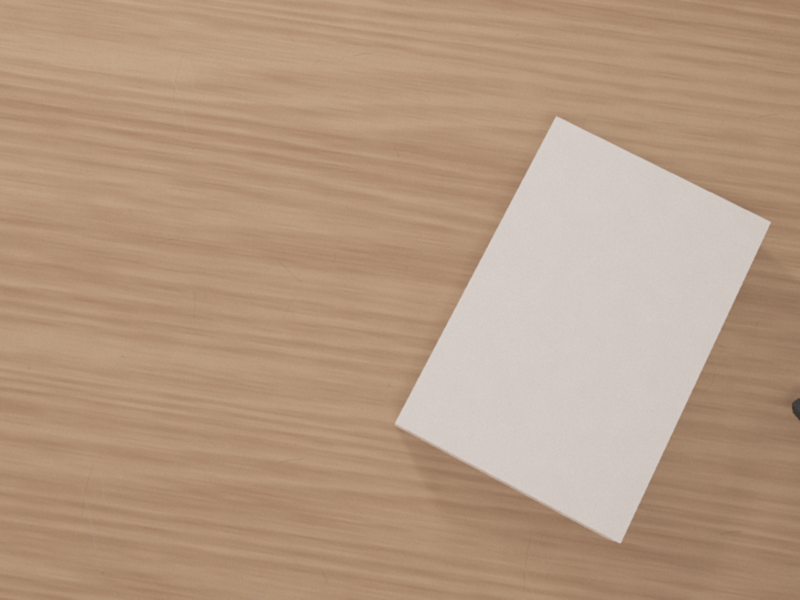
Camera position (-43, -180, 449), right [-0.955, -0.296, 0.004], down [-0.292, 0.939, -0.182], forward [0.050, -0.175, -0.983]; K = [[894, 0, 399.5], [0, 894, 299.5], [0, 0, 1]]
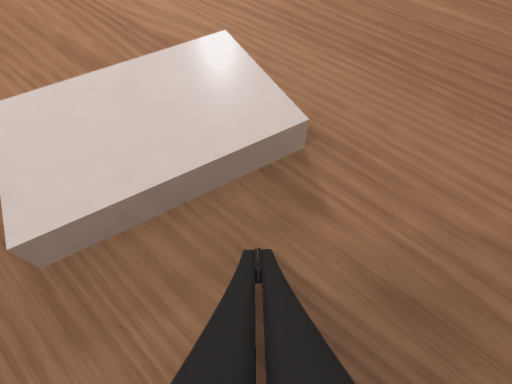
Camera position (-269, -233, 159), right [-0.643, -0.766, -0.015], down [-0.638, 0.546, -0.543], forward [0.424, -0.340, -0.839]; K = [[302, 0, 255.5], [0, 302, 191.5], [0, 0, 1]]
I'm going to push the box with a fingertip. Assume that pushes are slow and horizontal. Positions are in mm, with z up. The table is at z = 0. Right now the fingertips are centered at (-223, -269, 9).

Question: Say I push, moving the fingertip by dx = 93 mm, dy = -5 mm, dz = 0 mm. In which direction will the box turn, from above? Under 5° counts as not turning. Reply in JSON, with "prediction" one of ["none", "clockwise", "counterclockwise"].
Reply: {"prediction": "none"}
